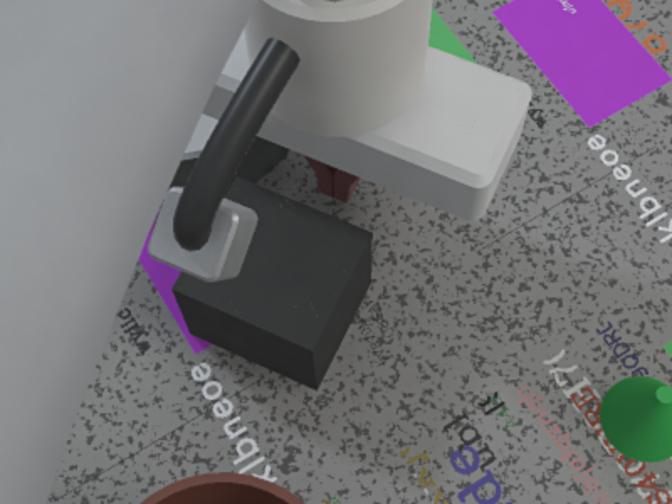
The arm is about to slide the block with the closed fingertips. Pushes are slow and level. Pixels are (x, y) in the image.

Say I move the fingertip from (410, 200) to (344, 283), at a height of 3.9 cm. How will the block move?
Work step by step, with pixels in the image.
In the image, it goes mostly down.
The center of mass is at (277, 285). Projected to the push's height, it's at (275, 274).
The push's line passes right of the center of mass.
Pushing down, right of the center of mass, turns it clockwise.
Answer: It slides, and turns clockwise by about 25° (seen from above).
